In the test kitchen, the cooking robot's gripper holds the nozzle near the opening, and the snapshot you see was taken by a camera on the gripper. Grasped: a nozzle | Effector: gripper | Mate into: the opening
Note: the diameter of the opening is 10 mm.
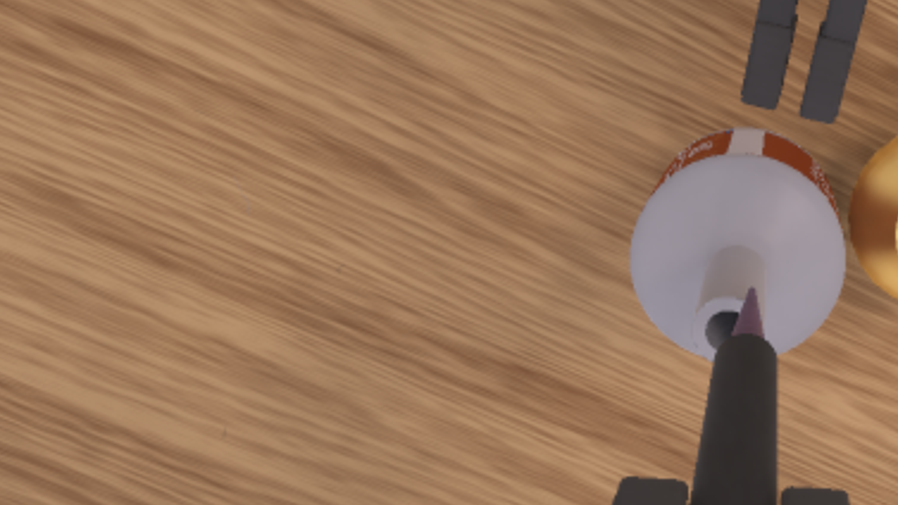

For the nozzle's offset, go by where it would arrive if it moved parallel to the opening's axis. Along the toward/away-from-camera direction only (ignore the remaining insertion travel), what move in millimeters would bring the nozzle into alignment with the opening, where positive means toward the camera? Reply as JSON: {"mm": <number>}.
{"mm": -10.1}

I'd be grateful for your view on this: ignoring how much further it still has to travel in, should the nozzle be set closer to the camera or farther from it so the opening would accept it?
farther

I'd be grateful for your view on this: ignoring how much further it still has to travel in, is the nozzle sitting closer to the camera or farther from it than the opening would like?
closer

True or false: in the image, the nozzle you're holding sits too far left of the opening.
False

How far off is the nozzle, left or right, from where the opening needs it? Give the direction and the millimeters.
4.1 mm right
